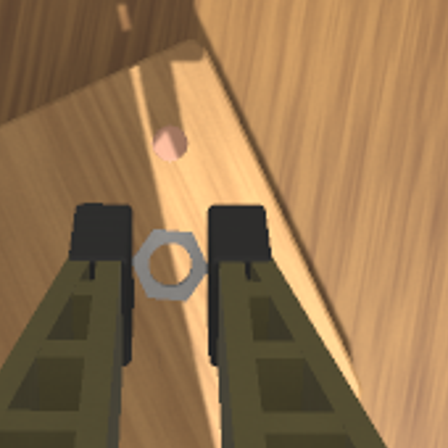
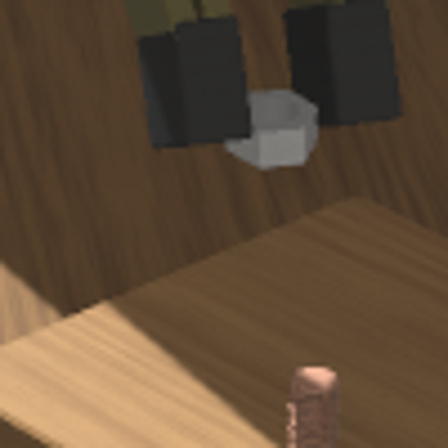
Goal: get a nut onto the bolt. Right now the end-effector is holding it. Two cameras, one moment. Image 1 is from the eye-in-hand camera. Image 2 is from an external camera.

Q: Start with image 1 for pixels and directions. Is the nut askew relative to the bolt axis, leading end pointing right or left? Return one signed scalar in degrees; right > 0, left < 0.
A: -1.1
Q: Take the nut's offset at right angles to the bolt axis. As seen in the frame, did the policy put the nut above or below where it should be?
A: Below
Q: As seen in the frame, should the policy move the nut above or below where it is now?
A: Above
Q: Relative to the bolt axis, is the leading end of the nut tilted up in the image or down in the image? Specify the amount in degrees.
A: down, 3.1°
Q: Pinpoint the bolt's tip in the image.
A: x=170, y=143
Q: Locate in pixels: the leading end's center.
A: x=169, y=263
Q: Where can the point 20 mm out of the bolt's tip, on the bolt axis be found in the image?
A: x=170, y=143
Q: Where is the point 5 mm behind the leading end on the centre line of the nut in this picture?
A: x=170, y=265
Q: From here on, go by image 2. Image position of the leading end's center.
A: x=272, y=147
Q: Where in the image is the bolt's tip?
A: x=315, y=378
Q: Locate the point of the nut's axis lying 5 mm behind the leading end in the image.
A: x=273, y=111
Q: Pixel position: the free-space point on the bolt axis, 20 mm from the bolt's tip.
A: x=320, y=230
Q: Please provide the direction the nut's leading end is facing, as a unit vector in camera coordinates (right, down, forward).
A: [-0.04, 0.86, 0.51]
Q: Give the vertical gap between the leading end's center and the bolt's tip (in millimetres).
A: 22.3 mm
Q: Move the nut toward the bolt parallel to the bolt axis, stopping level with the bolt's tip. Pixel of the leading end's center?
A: x=267, y=310
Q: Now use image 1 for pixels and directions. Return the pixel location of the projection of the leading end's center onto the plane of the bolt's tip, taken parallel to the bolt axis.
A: x=169, y=250
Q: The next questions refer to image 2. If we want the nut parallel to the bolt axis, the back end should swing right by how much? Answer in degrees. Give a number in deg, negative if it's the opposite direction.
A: -0.1
